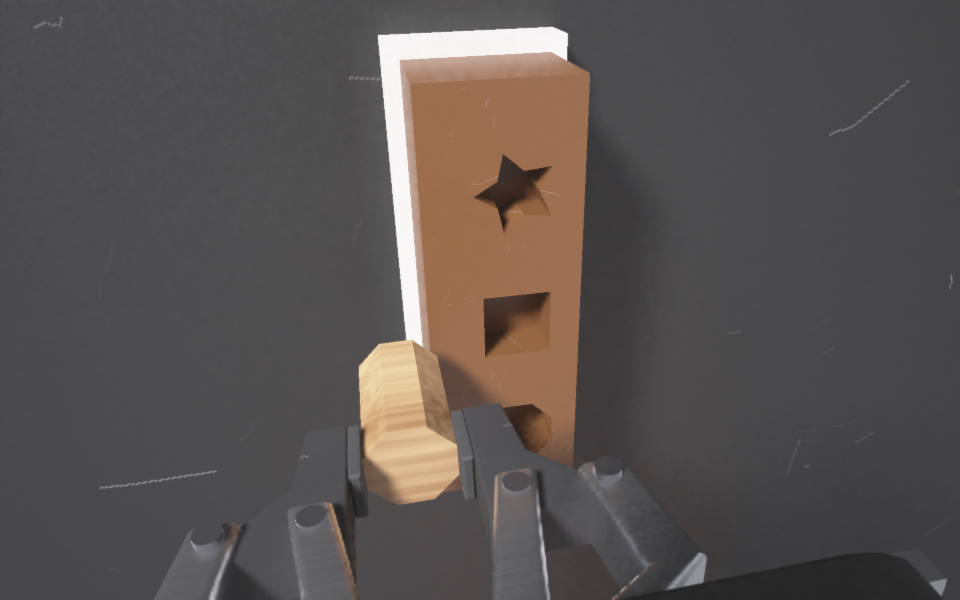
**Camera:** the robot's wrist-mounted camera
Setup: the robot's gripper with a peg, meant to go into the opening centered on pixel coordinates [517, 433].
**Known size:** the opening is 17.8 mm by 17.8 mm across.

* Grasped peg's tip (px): (399, 374)
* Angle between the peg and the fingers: 0°
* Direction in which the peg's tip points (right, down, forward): [-0.19, -0.46, 0.87]
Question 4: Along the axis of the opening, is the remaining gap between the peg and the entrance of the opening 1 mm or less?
No
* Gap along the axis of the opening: 8.5 mm
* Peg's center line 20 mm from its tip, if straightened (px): (407, 431)
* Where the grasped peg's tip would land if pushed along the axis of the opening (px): (397, 354)
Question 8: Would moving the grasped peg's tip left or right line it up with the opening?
Right
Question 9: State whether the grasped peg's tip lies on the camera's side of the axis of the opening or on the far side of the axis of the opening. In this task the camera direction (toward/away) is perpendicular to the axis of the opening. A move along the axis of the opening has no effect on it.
Camera's side
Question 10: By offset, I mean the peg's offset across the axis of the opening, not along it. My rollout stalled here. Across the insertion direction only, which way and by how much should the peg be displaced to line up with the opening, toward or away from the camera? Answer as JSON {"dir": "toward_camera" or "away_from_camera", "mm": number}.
{"dir": "away_from_camera", "mm": 32.4}
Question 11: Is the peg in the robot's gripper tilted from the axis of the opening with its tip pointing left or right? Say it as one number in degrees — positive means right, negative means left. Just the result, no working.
0
